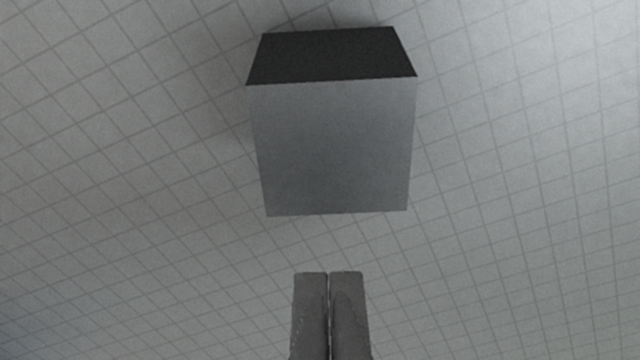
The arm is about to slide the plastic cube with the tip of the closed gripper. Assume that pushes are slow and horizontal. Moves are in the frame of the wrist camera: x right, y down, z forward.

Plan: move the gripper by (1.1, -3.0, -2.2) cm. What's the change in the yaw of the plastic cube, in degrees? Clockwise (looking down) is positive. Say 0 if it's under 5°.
-9

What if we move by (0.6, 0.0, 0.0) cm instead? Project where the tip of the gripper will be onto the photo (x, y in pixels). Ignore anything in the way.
(349, 287)

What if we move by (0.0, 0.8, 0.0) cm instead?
(328, 314)

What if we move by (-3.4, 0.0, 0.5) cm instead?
(213, 283)
